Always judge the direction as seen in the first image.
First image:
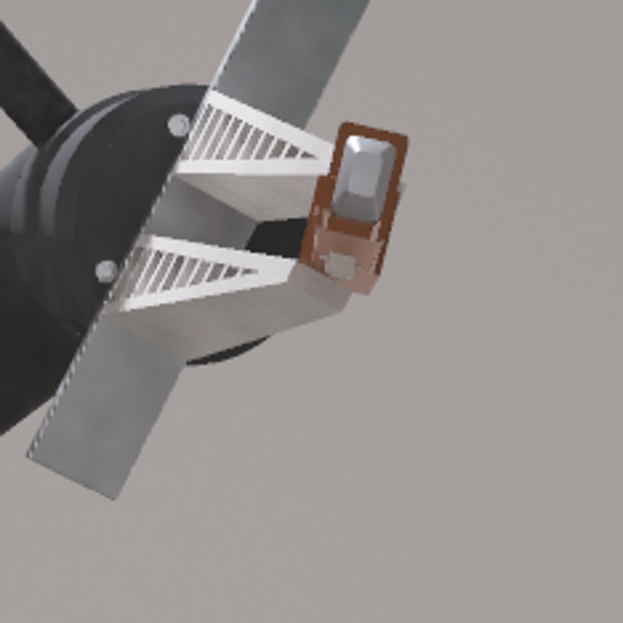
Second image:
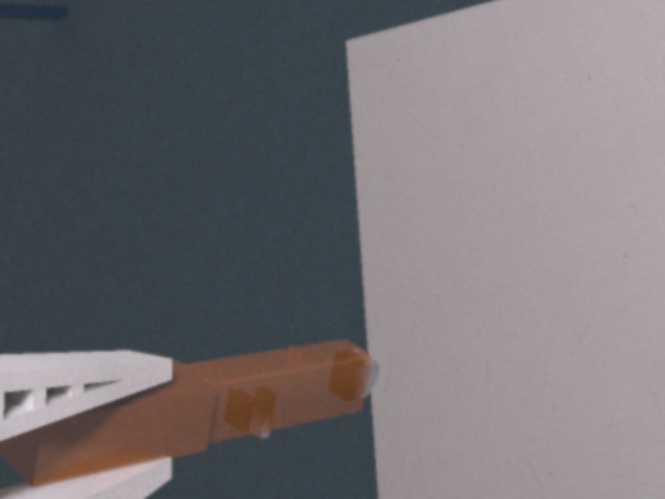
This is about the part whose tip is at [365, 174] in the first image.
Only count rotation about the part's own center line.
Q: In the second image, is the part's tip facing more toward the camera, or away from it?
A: Away
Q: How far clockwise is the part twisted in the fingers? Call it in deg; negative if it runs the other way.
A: -14
